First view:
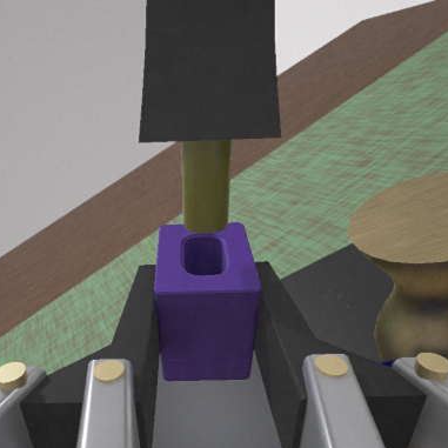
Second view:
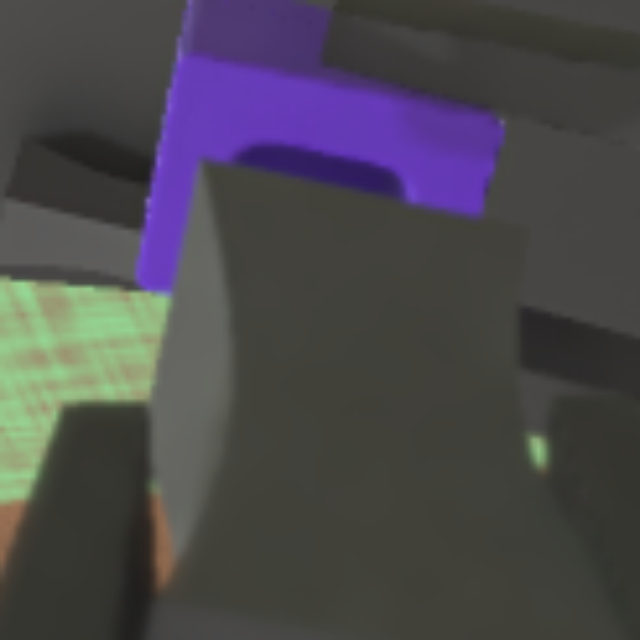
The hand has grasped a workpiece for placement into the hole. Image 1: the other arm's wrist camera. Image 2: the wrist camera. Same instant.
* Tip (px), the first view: [204, 215]
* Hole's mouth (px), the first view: [204, 252]
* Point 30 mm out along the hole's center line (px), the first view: [205, 122]
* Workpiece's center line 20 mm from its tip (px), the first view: [205, 122]
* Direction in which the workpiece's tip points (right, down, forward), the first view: [0.04, 0.79, 0.61]
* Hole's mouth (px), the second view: [316, 207]
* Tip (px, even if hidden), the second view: [319, 245]
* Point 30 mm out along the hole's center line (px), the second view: [327, 337]
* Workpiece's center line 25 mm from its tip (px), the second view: [330, 364]
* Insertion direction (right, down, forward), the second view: [0.01, -0.49, 0.87]
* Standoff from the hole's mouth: 10.0 mm
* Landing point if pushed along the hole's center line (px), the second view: [315, 207]
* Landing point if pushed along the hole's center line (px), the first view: [204, 252]
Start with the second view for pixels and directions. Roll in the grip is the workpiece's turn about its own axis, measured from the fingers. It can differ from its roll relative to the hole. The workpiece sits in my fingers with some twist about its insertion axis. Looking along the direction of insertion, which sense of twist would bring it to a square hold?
Counterclockwise
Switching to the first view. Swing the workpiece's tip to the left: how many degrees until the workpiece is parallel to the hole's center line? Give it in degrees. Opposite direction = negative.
0
